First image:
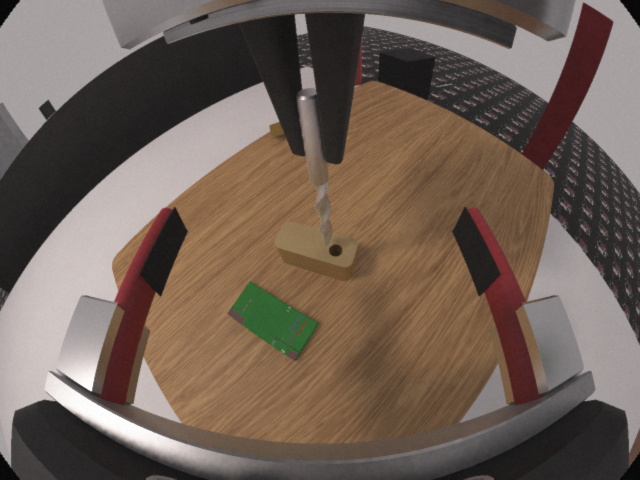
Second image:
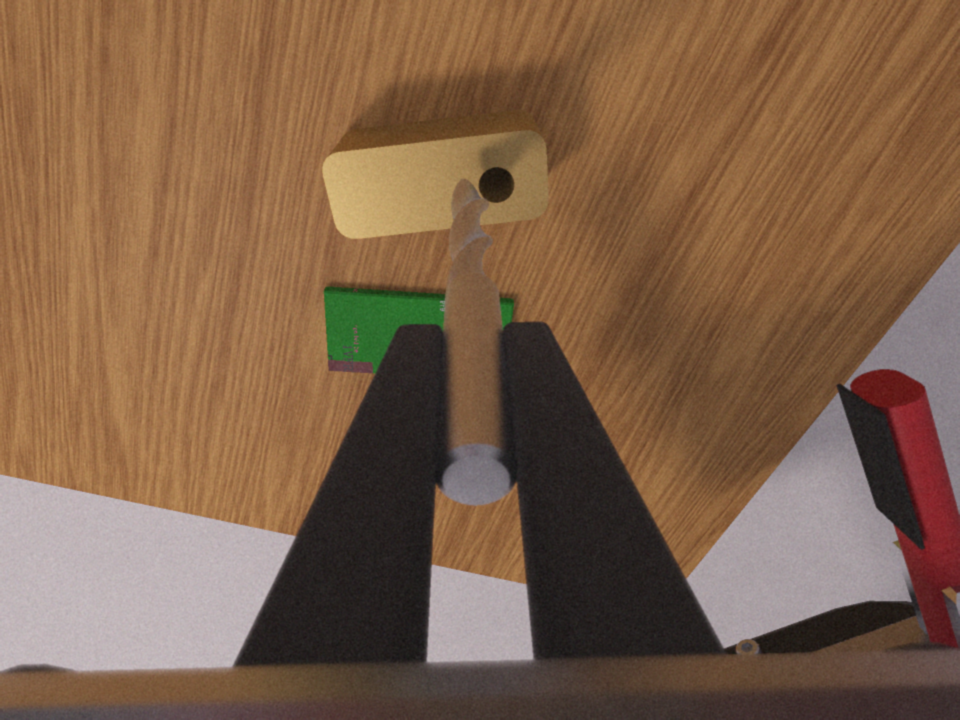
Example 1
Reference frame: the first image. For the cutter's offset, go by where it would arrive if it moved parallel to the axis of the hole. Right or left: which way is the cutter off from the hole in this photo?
It's off to the left.
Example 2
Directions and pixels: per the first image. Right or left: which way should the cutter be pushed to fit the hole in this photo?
It should be pushed to the right.
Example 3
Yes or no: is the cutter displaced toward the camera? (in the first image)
No
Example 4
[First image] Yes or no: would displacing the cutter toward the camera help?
Yes
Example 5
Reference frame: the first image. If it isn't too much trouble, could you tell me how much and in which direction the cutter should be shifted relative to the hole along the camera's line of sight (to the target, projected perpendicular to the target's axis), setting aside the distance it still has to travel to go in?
4 mm toward the camera
